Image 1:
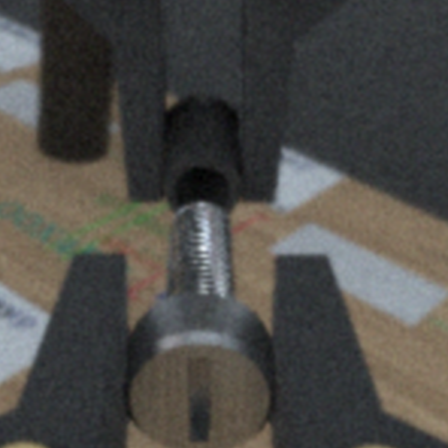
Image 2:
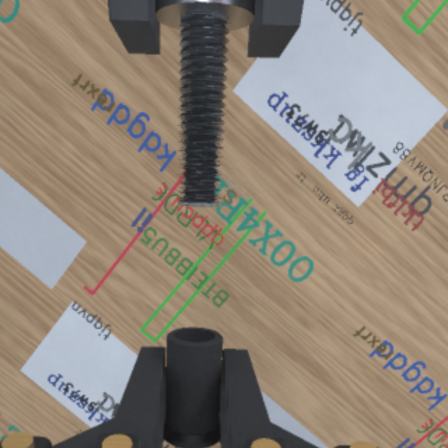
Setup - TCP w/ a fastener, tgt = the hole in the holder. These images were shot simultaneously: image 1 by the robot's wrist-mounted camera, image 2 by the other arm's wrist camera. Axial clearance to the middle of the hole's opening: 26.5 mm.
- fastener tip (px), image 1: (201, 228)
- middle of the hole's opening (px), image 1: (202, 191)
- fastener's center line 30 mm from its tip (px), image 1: (200, 367)
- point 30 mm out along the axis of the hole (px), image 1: (201, 294)
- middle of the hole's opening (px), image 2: (194, 335)
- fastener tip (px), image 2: (199, 205)
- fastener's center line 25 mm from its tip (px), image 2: (204, 37)
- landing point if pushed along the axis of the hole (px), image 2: (195, 347)
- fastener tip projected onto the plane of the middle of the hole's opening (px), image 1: (201, 145)
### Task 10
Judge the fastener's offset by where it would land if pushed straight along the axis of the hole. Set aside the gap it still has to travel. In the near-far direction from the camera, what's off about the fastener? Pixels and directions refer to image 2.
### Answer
It's too near the camera.
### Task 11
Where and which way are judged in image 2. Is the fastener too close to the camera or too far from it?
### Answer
Too close
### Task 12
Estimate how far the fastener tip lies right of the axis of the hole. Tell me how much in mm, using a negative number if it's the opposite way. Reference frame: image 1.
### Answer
0
